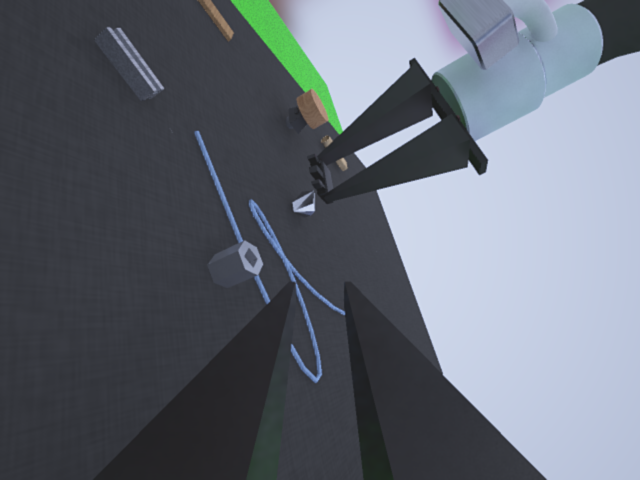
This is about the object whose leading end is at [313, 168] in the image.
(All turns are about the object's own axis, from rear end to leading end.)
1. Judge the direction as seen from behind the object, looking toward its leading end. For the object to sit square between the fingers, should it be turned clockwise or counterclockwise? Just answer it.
clockwise
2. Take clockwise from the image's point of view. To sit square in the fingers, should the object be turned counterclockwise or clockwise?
counterclockwise
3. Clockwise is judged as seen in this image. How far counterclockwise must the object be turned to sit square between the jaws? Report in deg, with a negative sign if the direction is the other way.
12.2
